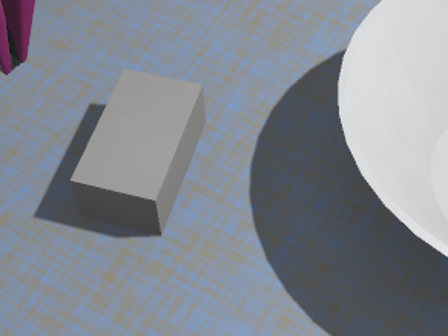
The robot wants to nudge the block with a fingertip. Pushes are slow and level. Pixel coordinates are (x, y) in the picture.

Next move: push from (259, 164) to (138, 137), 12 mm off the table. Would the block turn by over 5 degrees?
Yes

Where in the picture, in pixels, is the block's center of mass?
(142, 149)

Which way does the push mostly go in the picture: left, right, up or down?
left
